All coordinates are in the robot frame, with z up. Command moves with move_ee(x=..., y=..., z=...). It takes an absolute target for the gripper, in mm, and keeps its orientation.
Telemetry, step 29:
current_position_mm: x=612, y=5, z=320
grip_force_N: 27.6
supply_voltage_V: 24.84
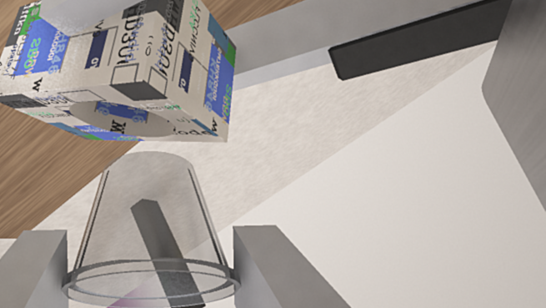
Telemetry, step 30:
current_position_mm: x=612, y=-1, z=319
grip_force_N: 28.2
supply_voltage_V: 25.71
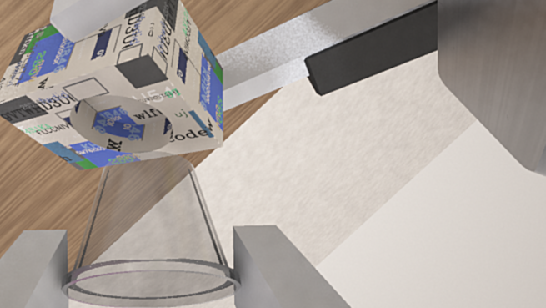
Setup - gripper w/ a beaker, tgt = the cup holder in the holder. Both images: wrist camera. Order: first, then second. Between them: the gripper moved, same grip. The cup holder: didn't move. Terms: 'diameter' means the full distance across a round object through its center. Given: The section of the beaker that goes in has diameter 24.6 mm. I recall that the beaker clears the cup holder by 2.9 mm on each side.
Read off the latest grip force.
28.2 N

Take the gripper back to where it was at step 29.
move_ee(x=612, y=5, z=320)
